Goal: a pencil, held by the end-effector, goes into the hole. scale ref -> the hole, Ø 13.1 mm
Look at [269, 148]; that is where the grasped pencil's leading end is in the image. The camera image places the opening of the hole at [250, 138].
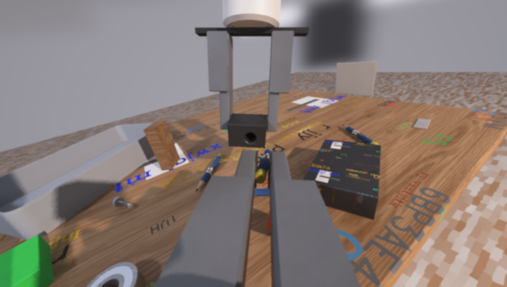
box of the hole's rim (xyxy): [244, 133, 256, 143]
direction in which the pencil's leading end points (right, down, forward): [0.17, -0.21, 0.96]
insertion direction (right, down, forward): [0.10, -0.44, 0.89]

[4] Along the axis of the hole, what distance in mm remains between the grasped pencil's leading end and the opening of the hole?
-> Can't tell exactly at this size: about 1 to 24 mm. A closer look would settle it.
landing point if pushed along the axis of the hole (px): [269, 145]
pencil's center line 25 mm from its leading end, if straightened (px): [269, 160]

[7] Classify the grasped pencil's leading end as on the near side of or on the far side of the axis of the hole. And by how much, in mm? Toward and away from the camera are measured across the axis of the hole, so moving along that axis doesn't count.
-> 6.2 mm to the far side

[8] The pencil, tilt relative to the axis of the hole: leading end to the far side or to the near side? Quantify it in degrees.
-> 13° to the far side

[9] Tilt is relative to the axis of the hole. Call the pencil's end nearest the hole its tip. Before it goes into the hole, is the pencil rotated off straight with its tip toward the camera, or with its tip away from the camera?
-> It's rotated with its tip away from the camera.

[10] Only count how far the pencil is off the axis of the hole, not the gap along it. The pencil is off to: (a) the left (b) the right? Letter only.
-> b

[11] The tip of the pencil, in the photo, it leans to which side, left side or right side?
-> right
